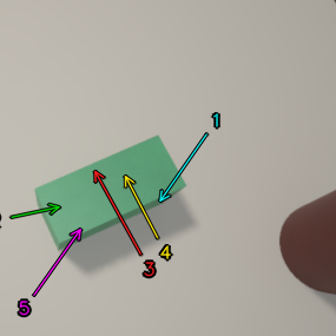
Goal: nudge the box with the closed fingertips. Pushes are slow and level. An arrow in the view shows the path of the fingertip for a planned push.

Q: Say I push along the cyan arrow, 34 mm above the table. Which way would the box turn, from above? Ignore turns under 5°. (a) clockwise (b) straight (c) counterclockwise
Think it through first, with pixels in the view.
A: The push goes from (206, 134) to (160, 200).
In the view, it goes mostly down.
The center of mass is at (104, 196). Projected to the push's height, it's at (108, 189).
The push's line passes right of the center of mass.
Pushing down, right of the center of mass, turns it clockwise.
Answer: a
